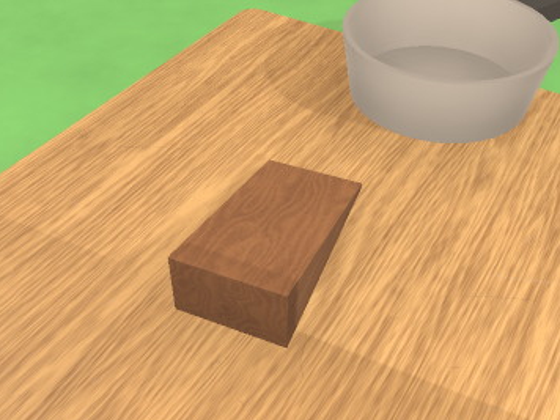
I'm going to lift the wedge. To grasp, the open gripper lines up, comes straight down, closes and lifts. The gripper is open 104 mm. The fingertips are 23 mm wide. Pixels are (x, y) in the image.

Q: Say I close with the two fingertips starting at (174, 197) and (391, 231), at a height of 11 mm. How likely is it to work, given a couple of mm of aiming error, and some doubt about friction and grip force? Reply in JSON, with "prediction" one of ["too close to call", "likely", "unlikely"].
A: {"prediction": "too close to call"}
